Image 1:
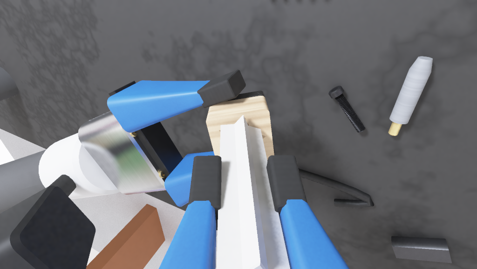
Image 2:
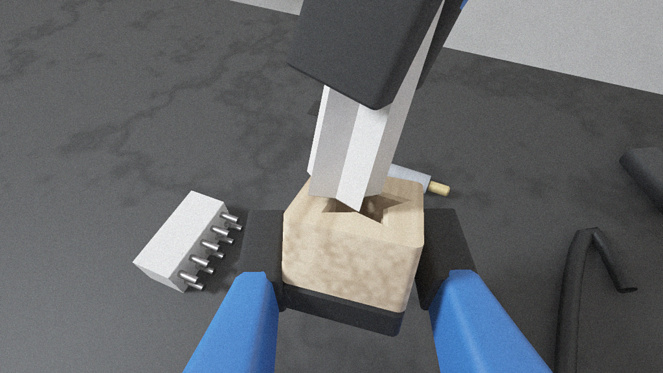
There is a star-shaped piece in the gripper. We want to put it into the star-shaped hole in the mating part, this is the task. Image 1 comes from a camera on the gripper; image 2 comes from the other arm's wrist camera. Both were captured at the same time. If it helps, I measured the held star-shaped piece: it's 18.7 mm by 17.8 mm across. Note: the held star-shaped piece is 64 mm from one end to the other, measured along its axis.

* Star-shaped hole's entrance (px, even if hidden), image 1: (241, 139)
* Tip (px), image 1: (239, 131)
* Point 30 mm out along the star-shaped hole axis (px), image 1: (243, 181)
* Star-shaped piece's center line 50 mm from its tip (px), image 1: (248, 229)
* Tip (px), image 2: (340, 189)
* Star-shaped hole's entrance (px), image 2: (361, 197)
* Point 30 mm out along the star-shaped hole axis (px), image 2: (382, 61)
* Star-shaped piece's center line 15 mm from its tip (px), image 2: (356, 128)
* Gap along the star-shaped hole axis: 1 mm
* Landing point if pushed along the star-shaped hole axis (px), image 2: (339, 193)
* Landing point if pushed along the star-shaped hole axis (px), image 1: (239, 130)
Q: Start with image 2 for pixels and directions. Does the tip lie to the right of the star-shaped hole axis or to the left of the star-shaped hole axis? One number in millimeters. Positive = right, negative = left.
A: -5
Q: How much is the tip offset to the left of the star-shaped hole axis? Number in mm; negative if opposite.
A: 5
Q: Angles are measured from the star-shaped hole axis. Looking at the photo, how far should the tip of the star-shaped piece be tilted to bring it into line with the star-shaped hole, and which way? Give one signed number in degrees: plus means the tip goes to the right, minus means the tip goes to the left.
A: 7°
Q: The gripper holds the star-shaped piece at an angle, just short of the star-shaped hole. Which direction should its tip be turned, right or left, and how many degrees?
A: Right, 7 degrees
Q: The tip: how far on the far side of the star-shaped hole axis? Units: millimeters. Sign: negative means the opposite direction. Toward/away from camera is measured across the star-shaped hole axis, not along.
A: 1
